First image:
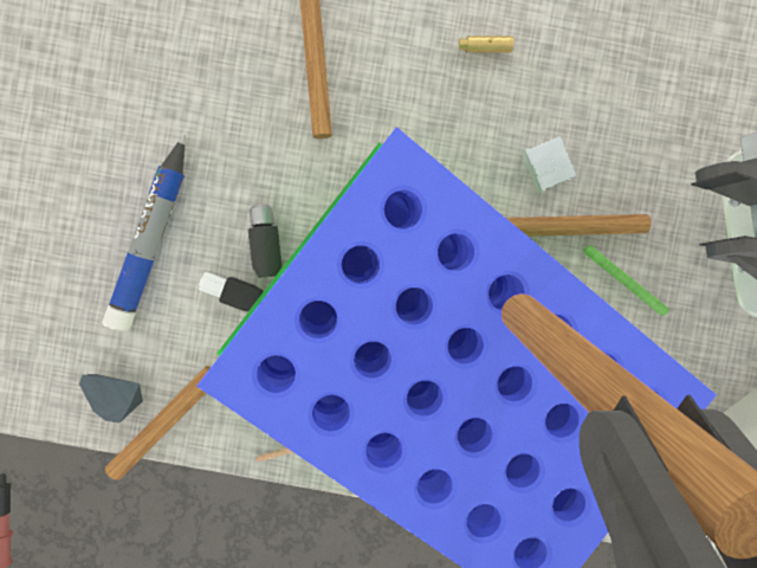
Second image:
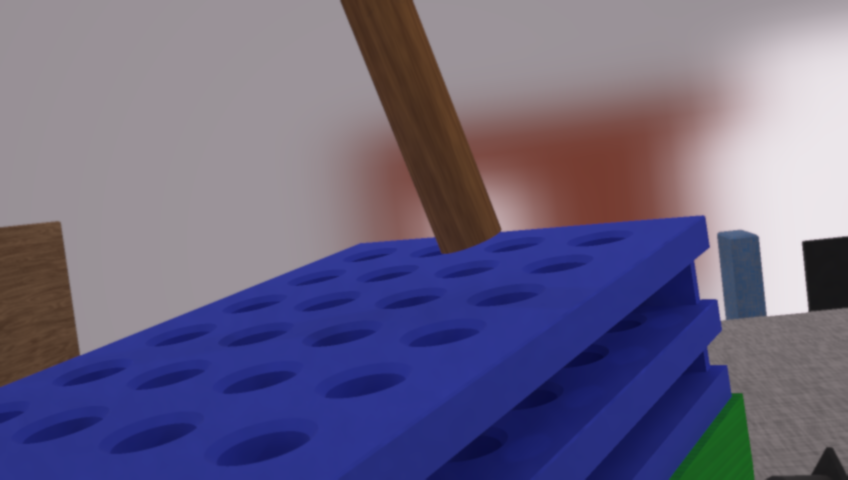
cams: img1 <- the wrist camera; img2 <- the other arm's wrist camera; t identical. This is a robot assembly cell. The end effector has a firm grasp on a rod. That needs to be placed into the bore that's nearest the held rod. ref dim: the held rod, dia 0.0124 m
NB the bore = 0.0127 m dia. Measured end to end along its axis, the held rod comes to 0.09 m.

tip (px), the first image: (520, 312)
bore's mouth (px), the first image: (508, 293)
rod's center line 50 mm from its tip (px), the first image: (605, 390)
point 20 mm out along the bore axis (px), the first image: (532, 301)
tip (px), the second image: (471, 240)
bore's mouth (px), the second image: (505, 294)
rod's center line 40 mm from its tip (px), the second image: (392, 41)
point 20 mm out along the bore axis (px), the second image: (487, 193)
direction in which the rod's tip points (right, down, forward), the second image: [0.37, 0.91, 0.16]
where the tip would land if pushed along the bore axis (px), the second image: (482, 299)
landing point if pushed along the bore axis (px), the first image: (506, 307)
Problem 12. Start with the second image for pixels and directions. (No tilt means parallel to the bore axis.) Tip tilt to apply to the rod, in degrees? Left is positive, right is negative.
+10.6°
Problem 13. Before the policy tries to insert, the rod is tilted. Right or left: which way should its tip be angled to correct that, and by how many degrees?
Left, 10.6 degrees
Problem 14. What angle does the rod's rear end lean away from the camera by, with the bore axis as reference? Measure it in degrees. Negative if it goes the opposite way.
-1.1
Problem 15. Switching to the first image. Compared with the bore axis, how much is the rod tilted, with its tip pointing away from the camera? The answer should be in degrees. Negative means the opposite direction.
-3.8
